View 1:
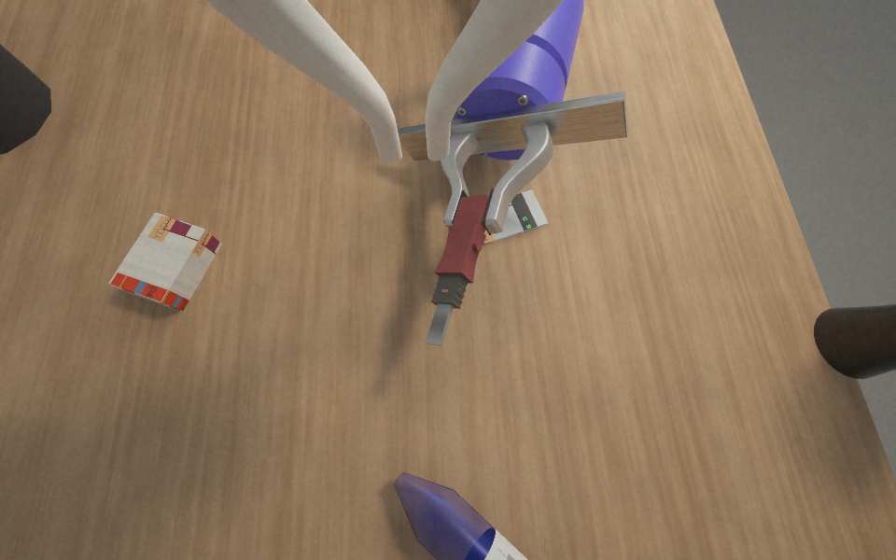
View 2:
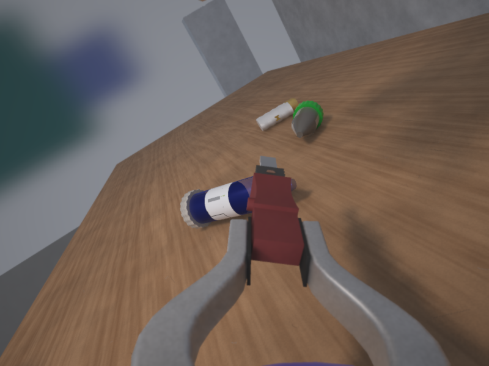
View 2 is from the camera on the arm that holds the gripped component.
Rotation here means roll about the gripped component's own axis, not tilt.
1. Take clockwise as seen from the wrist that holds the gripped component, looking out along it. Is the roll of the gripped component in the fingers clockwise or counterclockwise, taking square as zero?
clockwise
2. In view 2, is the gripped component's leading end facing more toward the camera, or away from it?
away
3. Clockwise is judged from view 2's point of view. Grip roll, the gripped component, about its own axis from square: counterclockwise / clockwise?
clockwise
